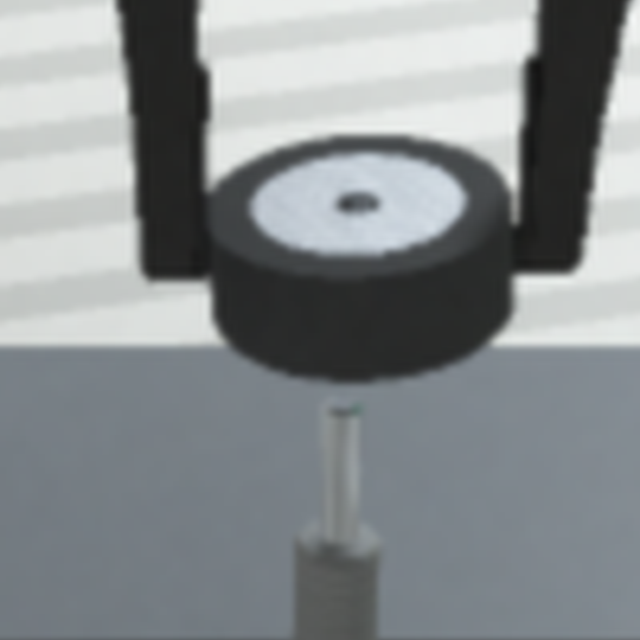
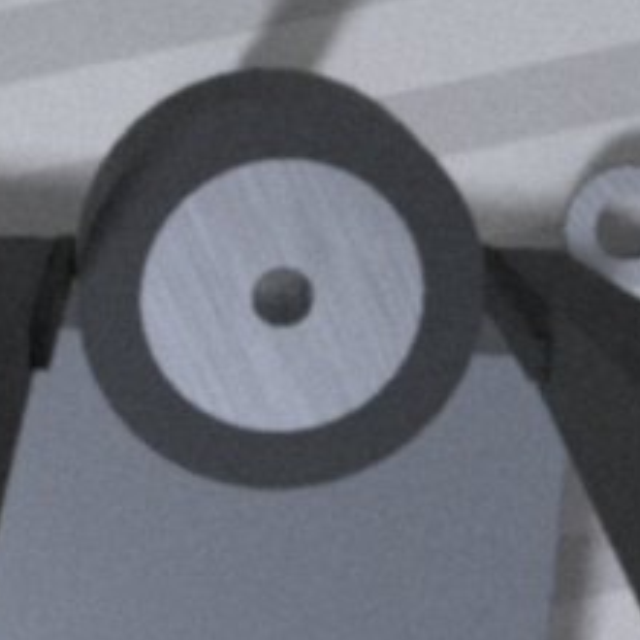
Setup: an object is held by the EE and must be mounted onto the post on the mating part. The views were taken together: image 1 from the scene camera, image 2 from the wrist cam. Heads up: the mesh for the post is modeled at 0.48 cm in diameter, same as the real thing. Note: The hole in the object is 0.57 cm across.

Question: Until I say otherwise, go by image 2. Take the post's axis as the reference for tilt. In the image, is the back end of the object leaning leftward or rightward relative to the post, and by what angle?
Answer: Rightward, 4°
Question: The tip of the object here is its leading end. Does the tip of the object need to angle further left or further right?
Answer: Further right
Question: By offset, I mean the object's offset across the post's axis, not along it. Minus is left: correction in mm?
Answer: 2.2 mm
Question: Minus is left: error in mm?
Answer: -2.2 mm
